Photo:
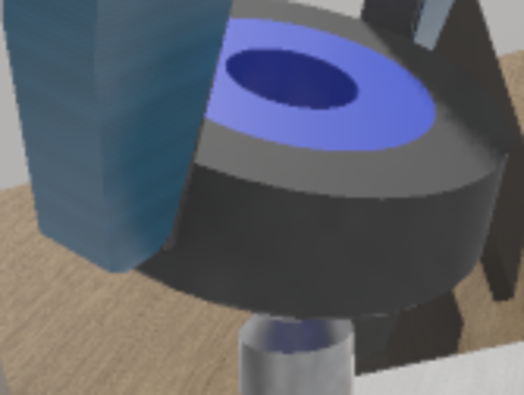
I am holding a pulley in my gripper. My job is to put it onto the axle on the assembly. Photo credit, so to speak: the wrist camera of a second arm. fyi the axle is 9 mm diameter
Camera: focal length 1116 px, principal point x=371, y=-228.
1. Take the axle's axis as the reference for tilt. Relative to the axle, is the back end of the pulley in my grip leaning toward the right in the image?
Yes
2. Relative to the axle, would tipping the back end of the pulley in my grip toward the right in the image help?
No
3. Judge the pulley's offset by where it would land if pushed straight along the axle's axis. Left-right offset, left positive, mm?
2.1 mm
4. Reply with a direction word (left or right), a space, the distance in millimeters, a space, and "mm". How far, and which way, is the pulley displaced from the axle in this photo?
left 2.1 mm
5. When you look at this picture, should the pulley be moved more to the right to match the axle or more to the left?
right
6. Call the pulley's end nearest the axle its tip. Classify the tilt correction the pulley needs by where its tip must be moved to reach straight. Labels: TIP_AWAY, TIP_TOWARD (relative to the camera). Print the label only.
TIP_TOWARD
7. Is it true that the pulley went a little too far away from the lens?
No
